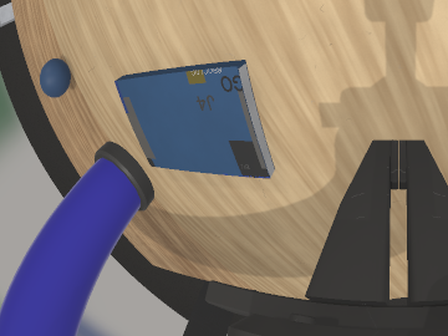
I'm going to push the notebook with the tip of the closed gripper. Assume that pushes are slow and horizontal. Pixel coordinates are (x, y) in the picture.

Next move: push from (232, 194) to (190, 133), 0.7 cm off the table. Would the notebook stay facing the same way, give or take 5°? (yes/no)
yes
